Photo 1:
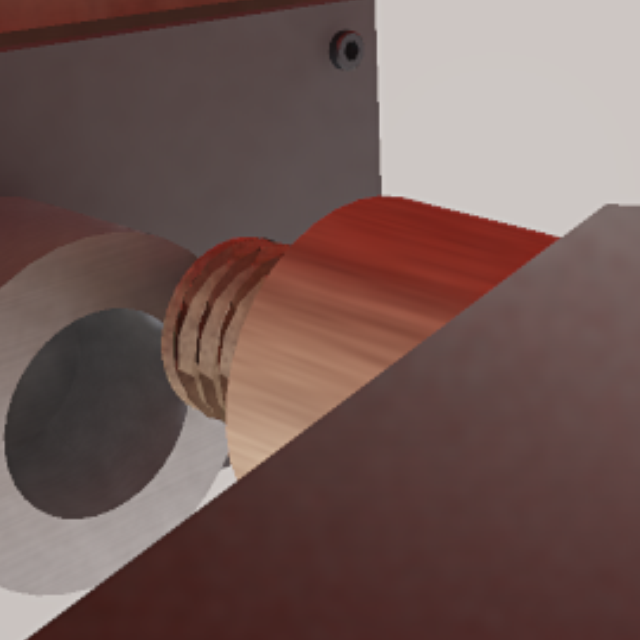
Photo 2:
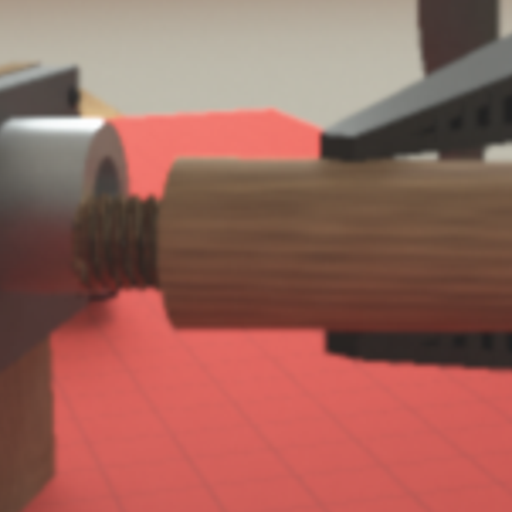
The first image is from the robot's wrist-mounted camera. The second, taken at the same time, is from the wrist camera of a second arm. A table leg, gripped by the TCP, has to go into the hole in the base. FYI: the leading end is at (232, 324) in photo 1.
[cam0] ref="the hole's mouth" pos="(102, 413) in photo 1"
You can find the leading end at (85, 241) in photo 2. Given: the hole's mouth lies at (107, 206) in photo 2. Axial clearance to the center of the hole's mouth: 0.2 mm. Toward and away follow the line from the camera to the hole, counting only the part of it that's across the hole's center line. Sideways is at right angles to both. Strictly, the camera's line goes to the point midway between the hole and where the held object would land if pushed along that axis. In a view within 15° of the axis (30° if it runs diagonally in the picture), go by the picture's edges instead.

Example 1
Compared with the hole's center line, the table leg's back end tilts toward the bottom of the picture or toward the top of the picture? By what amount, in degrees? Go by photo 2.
0°
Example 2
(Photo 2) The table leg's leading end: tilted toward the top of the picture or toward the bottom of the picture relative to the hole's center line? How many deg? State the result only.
0°
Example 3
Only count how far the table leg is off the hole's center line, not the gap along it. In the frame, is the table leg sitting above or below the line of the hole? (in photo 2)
Below
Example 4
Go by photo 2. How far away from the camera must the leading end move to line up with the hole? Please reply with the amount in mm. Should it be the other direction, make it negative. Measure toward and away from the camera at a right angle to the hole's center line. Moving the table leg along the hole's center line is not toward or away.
+12.4
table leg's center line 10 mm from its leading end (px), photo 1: (314, 352)
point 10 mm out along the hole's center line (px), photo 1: (183, 450)
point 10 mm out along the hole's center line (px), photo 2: (165, 206)
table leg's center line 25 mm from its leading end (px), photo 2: (237, 243)
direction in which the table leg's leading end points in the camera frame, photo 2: [-0.98, 0.01, 0.18]
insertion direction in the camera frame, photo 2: [-0.98, 0.01, 0.18]
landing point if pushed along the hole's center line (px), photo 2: (84, 241)
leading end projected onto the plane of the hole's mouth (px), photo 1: (231, 323)
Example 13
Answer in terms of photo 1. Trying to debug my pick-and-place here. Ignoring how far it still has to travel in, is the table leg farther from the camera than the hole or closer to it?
Farther
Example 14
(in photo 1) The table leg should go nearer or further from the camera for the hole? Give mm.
Nearer, 8.8 mm.
